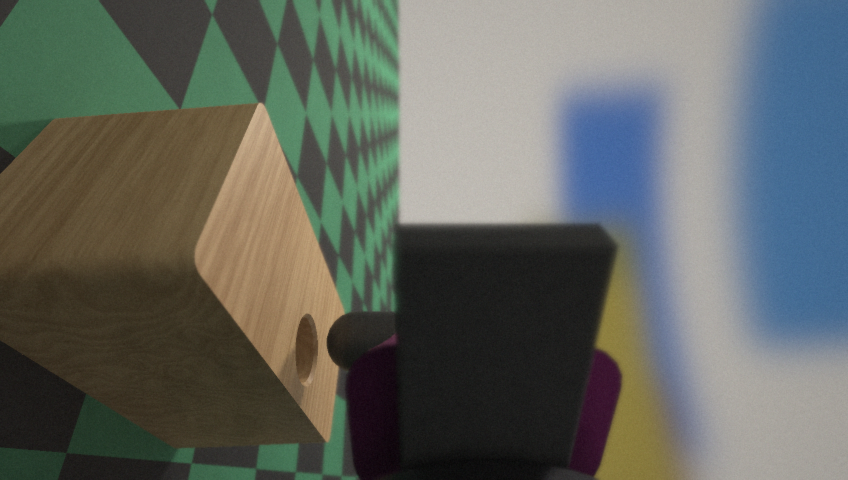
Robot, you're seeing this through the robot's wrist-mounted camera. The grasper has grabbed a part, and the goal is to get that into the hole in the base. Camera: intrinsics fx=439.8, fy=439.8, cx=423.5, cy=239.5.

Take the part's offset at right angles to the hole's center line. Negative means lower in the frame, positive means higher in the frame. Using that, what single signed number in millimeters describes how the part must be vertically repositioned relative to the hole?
-2 mm
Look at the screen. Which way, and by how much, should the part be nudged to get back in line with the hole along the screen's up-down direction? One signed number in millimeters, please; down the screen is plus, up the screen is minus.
+2 mm
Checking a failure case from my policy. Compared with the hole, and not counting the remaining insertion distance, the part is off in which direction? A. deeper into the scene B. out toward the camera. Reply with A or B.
A
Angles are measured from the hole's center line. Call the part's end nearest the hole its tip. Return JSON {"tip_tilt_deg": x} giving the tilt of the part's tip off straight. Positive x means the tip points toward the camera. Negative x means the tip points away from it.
{"tip_tilt_deg": 3}
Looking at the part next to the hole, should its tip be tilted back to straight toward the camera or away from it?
Its tip should be tilted back away from the camera.
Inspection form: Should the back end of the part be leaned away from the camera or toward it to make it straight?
The back end should be leaned 3° toward the camera.
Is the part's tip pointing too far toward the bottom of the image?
No
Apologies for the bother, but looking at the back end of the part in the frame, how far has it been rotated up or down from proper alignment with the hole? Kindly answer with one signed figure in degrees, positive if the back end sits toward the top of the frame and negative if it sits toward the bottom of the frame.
-3°
